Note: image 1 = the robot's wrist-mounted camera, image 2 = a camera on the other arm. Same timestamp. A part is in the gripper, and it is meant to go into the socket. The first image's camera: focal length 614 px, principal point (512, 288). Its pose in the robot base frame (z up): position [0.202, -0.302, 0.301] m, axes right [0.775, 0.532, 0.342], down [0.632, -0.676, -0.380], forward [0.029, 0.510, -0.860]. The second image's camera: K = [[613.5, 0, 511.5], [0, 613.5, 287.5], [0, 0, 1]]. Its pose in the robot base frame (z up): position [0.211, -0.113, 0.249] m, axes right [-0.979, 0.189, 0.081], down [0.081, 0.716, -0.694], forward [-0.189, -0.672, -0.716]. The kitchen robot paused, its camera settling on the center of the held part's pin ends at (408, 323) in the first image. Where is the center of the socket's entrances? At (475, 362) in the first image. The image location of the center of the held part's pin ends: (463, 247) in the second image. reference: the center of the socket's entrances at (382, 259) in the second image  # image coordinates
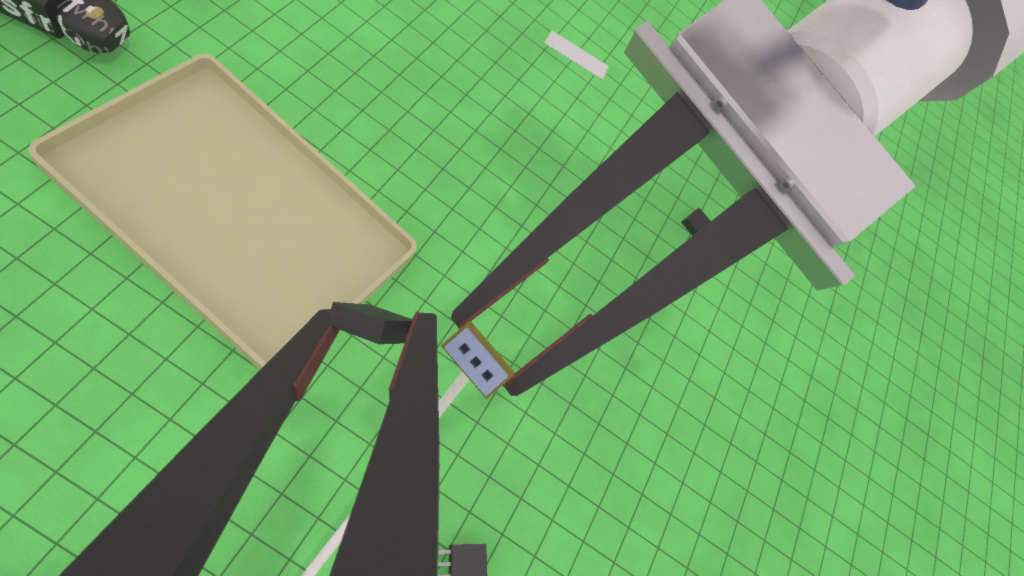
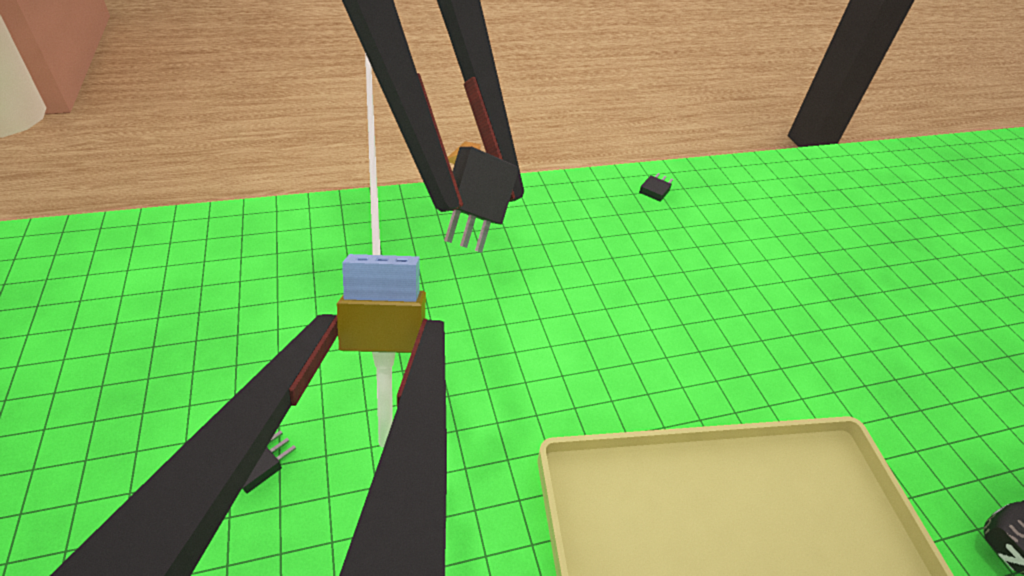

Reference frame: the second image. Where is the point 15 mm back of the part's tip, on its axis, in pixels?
(479, 193)

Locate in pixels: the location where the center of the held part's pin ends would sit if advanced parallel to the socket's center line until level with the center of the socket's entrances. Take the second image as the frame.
(463, 255)

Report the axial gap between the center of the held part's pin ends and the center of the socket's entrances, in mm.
2.3

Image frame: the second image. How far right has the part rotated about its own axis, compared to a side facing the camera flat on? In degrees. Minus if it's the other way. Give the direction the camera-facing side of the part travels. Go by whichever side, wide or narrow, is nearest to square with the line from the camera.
32

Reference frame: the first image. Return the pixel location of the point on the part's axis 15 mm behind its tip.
(378, 323)

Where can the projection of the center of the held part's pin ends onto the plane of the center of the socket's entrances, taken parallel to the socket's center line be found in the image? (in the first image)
(409, 323)

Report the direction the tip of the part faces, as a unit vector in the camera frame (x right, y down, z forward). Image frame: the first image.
[0.37, 0.07, 0.93]

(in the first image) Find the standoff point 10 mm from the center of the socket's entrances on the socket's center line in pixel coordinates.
(473, 364)

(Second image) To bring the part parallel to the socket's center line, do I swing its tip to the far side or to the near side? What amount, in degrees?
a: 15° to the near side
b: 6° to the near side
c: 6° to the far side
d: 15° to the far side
d

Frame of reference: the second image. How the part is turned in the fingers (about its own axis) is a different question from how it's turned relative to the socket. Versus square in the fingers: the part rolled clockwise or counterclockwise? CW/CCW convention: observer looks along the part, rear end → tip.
Clockwise

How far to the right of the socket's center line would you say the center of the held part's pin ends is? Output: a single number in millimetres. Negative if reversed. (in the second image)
21.4

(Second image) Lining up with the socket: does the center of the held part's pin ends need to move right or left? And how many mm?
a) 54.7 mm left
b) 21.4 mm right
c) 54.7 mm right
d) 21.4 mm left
d

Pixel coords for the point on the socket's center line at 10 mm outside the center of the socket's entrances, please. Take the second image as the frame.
(381, 221)

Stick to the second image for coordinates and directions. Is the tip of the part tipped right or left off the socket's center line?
Left

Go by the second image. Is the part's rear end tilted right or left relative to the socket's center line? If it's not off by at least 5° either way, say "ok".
Right

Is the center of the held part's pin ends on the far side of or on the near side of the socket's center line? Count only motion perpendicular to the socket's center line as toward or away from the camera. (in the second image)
Far side

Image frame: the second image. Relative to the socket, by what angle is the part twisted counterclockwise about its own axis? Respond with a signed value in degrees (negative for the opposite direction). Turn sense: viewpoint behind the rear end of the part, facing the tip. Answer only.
32

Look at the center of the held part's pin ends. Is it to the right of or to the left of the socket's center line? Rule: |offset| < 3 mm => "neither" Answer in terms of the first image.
Left

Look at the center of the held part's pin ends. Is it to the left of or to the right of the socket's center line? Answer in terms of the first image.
Left
